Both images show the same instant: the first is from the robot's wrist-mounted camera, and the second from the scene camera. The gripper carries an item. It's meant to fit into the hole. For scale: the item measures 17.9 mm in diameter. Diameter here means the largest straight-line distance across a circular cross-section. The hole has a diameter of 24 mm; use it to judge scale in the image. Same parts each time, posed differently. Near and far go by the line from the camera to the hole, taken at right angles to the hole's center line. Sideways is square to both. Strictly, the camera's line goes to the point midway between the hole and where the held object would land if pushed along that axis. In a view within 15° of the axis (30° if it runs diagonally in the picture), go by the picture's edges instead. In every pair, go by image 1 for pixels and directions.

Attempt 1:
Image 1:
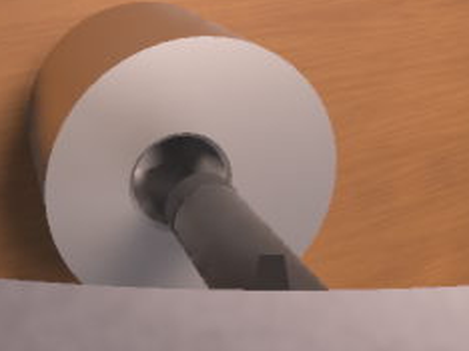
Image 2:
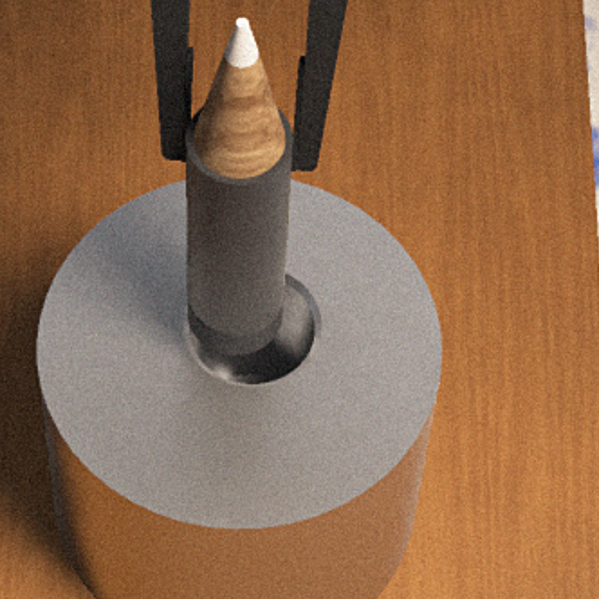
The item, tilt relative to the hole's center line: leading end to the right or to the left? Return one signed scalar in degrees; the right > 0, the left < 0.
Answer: 0
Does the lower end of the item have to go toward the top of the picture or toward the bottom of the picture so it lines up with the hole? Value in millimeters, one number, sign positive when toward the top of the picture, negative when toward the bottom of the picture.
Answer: 3
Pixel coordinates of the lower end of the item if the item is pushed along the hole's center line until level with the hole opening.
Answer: (191, 194)
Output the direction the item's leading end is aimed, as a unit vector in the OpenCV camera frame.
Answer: [-0.38, -0.24, 0.89]

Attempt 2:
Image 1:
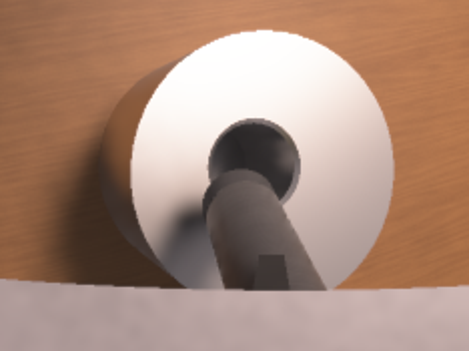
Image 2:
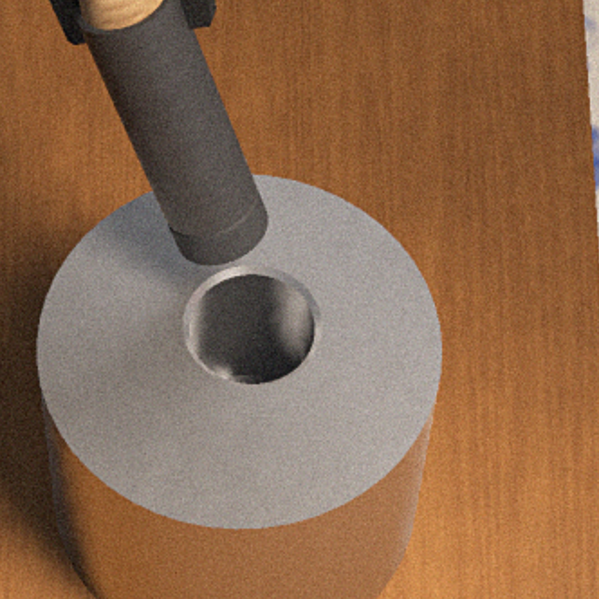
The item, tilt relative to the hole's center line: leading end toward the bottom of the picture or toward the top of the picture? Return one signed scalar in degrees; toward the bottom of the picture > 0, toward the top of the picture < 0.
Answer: -21
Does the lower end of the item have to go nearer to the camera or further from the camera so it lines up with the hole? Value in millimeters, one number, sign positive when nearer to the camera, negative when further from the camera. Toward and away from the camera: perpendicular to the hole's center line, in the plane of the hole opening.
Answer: -8
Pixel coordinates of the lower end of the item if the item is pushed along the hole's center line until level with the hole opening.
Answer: (220, 197)
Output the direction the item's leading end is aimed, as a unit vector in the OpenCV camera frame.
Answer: [-0.20, -0.26, 0.95]

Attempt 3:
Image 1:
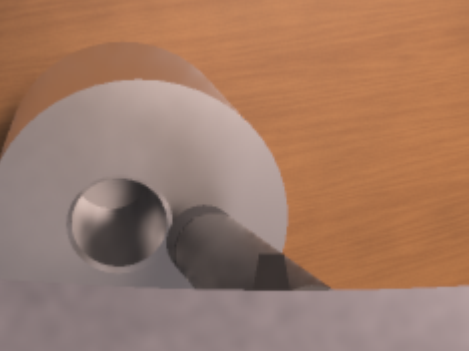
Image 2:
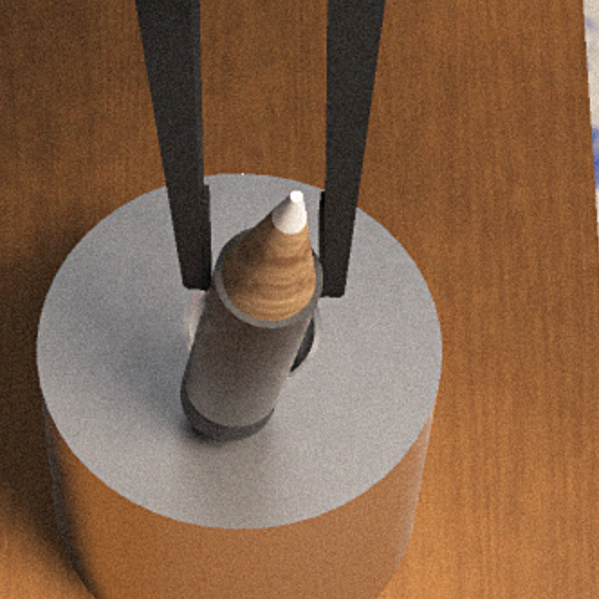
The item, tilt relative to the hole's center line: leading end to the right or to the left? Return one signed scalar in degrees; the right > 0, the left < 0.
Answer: -9
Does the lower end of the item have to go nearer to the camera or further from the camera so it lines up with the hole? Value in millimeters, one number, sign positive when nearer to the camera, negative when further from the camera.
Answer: 7
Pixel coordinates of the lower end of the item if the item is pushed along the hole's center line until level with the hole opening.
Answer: (196, 229)
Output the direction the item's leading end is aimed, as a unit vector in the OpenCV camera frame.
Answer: [-0.38, -0.07, 0.92]

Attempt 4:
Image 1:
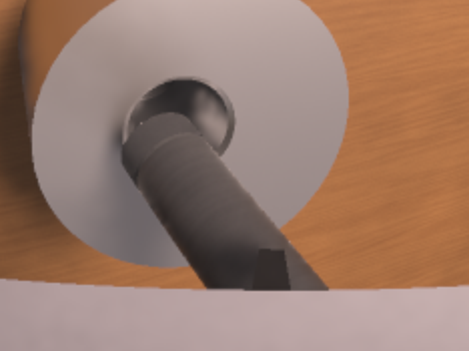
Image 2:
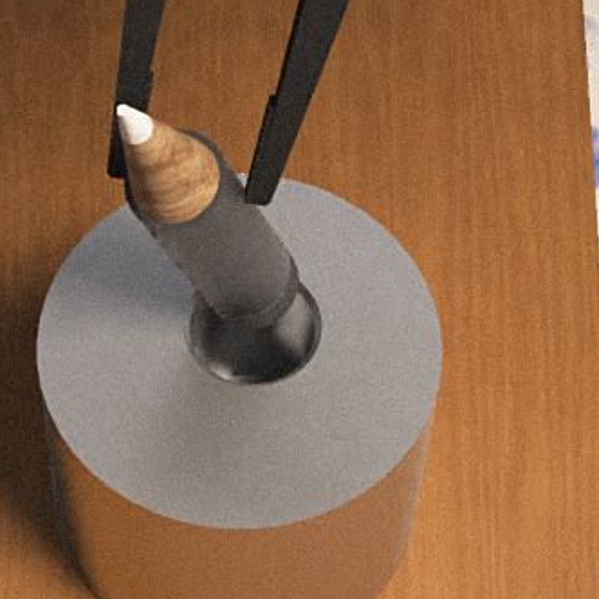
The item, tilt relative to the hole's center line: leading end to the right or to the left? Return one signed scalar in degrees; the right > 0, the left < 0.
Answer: -7
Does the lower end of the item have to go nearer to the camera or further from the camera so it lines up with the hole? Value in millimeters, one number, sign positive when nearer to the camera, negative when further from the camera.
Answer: -2
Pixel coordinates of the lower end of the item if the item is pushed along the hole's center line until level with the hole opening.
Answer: (151, 134)
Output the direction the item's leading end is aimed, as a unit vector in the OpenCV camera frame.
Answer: [-0.55, -0.56, 0.62]

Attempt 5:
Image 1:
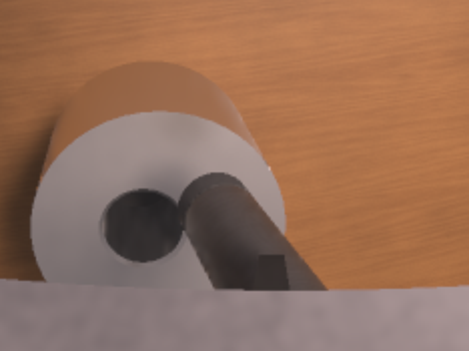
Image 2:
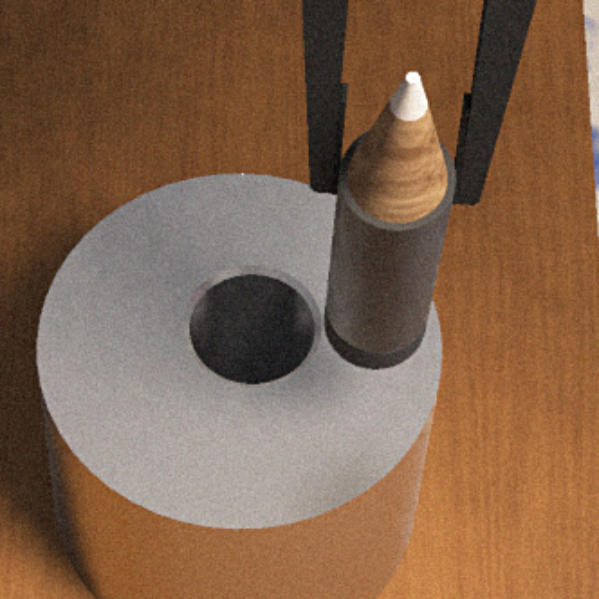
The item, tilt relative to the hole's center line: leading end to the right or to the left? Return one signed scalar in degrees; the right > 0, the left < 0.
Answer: -7
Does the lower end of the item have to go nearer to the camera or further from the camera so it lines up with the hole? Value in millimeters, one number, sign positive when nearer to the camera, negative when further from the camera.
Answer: -20
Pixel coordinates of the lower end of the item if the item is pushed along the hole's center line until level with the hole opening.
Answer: (197, 155)
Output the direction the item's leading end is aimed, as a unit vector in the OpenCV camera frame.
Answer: [-0.32, -0.24, 0.92]
